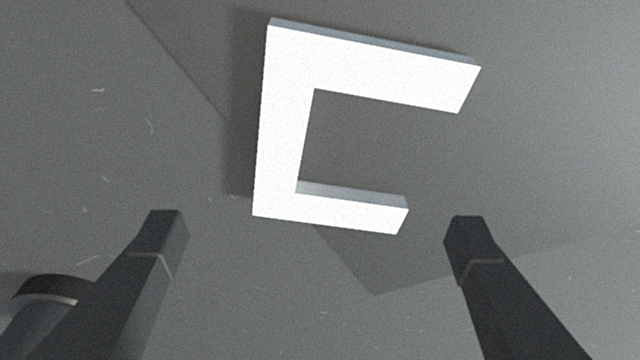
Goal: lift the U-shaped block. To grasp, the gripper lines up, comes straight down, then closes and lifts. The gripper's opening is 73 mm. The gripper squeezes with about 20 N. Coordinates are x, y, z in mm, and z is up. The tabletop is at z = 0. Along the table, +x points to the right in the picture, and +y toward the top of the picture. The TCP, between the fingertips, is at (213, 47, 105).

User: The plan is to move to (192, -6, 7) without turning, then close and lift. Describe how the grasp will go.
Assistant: It's held firmly, and lifts cleanly.

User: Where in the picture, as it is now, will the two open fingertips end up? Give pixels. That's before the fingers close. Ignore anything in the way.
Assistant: (224, 161) and (345, 164)

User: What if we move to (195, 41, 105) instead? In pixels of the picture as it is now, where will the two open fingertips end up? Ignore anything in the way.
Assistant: (129, 237) and (379, 242)

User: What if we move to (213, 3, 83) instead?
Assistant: (230, 256) and (406, 259)
